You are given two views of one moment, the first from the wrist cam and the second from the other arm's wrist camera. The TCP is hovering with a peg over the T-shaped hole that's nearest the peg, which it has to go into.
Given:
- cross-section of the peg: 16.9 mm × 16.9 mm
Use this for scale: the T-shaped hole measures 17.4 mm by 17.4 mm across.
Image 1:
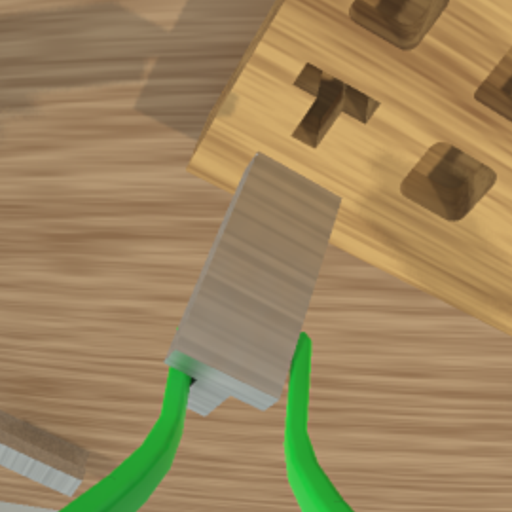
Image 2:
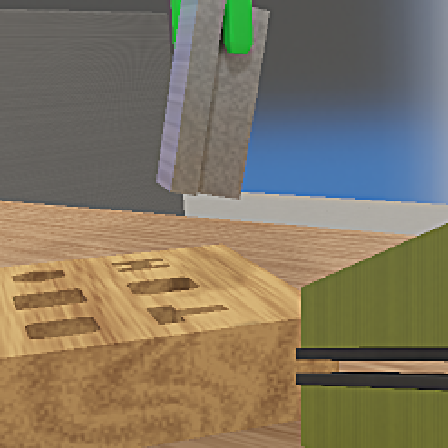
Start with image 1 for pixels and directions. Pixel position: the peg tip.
[280, 199]
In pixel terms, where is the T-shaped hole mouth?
[323, 113]
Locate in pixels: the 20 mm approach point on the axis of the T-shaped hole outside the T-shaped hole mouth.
[312, 167]
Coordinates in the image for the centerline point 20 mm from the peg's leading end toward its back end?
[247, 286]
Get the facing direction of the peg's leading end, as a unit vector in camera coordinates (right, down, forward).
[0.24, -0.77, 0.59]
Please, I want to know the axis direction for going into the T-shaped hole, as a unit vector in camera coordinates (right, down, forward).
[0.10, -0.66, 0.74]
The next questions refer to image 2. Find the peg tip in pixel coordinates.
[200, 192]
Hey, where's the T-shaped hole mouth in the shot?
[189, 311]
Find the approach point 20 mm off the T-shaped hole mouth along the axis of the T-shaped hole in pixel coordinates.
[181, 226]
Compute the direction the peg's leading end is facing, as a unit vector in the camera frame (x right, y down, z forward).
[-0.18, 0.95, 0.24]
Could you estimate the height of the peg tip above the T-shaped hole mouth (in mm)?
27.8
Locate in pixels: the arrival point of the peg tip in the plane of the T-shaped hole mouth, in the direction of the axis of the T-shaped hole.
[210, 312]
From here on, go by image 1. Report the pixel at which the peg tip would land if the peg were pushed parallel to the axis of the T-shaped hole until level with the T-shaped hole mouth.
[299, 120]
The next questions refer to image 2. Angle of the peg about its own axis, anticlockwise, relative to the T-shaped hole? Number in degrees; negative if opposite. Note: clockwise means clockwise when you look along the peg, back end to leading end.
-1
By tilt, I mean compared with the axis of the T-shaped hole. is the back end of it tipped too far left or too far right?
right
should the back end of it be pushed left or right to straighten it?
left
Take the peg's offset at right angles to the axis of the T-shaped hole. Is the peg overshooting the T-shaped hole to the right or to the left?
right
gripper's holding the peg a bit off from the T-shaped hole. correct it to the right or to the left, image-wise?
to the left
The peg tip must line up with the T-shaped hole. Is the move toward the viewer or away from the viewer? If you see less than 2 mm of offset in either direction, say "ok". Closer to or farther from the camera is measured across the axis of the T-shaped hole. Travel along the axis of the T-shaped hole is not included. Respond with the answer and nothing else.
away
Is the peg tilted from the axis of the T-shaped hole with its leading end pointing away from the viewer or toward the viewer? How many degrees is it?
1° toward
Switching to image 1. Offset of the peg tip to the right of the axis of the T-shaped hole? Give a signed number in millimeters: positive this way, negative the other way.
-4.6
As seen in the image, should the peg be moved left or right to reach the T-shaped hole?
Right
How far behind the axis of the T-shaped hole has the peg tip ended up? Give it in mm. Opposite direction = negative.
2.9
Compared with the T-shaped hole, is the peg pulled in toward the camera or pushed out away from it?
Pushed out
